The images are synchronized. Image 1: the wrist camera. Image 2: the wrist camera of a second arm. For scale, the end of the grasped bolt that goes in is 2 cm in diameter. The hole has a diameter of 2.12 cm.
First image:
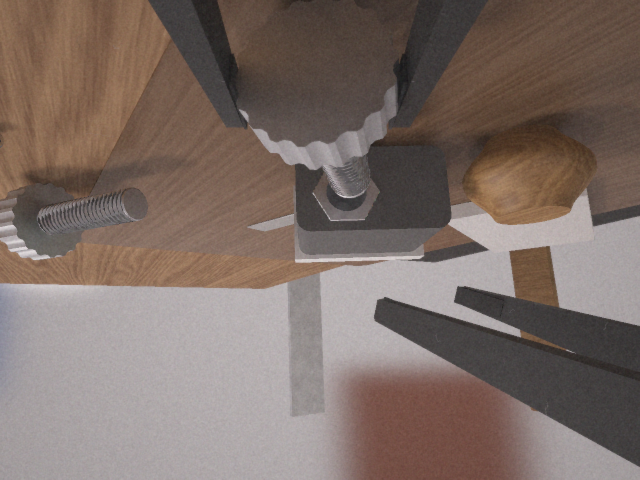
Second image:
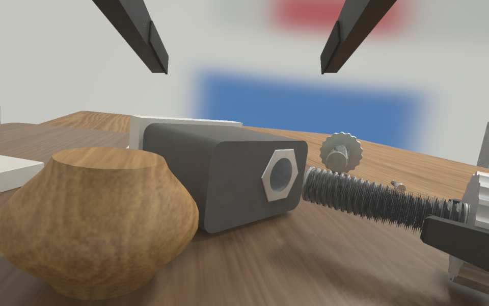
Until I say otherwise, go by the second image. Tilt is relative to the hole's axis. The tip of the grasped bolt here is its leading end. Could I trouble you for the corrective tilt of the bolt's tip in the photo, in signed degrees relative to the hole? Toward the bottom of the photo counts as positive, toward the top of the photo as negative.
-2°
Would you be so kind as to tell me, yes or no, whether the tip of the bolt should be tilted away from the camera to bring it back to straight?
Yes
